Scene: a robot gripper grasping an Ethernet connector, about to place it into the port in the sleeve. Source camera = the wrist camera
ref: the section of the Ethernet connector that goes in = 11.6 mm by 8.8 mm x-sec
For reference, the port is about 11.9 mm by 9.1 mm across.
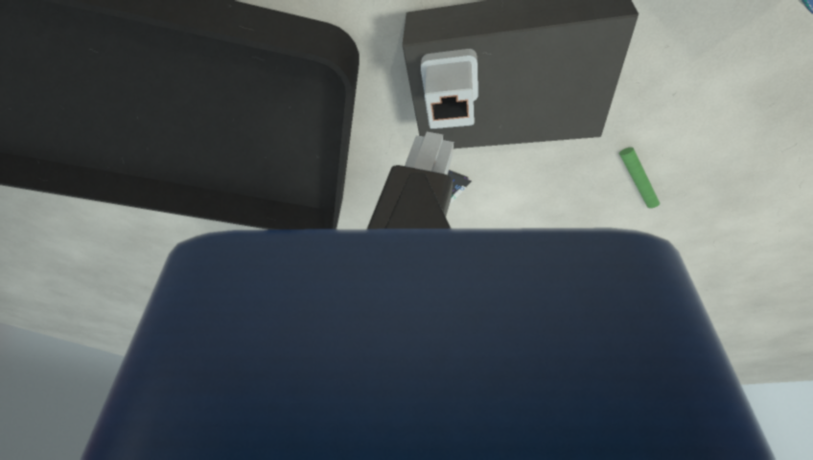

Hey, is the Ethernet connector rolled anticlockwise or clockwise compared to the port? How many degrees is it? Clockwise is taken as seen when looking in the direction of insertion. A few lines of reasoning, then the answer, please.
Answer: Across its tip, its midline runs from (416, 142) to (453, 149)
Matched to the port, that would run from (416, 144) to (453, 147)
So it's rolled about 8° clockwise
=> 8° clockwise
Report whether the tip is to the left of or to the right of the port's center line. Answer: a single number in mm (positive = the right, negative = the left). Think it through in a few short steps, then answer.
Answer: Tip at (434, 145), port at (450, 110)
Gap along the axis ≈ 21.8 mm
Pushed straight in, it lands at (436, 100)
Its miss has a component of 14.0 px to the left
Scale that way ≈ 2.94 px/mm
Offset = 14.0 / 2.94 = 4.8 mm
=> -4.8
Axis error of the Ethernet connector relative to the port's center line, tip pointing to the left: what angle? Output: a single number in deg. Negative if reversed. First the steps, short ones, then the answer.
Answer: Tip at (434, 145)
10 mm back along its center line: (426, 170)
If it were straight, that would be at (433, 169)
The difference has a component of 7.4 px to the left
At about 3.43 px/mm, that's 7.4 / 3.43 = 2.2 mm
Its tail end leans asin(2.2 / 10) = 13° that way, so its tip points to the right
=> -13
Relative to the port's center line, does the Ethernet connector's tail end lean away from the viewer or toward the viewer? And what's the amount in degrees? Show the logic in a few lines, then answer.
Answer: Tip at (434, 145)
10 mm back along its center line: (426, 170)
If it were straight, that would be at (433, 169)
The difference has a component of 0.9 px away from the viewer
At about 2.37 px/mm, that's 0.9 / 2.37 = 0.4 mm
Its tail end leans asin(0.4 / 10) = 2° that way, so its tip points toward the viewer
=> 2° away
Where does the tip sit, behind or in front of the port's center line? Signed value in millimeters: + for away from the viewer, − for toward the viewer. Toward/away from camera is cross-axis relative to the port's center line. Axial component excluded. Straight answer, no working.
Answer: -4.1
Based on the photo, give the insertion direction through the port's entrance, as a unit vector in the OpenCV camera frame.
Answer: [0.07, -0.82, 0.57]
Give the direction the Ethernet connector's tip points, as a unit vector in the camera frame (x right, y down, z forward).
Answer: [0.28, -0.82, 0.50]
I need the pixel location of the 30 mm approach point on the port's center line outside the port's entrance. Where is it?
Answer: (449, 174)
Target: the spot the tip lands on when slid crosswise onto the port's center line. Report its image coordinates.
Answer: (449, 155)
